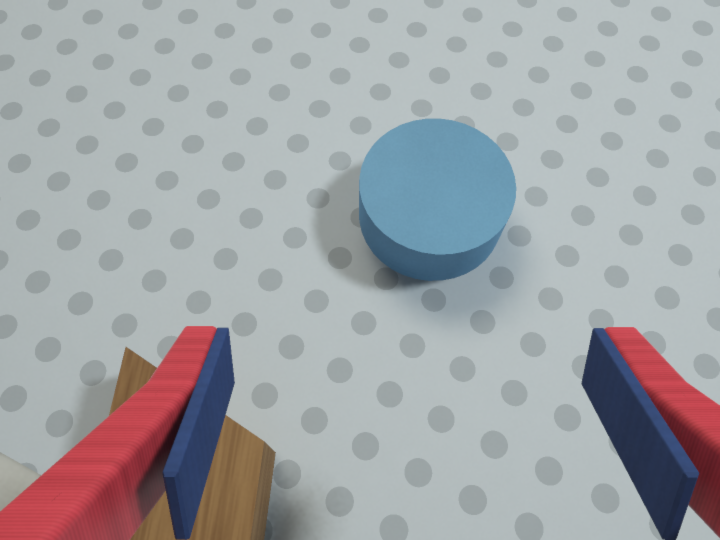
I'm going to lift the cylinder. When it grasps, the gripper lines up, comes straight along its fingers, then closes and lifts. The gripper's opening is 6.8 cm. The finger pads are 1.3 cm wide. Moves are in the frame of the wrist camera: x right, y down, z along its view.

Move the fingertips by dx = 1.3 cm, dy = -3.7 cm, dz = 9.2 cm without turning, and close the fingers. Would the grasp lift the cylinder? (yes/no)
yes

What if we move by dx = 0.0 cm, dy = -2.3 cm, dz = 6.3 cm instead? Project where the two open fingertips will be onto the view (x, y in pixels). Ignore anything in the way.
(276, 248) and (507, 249)
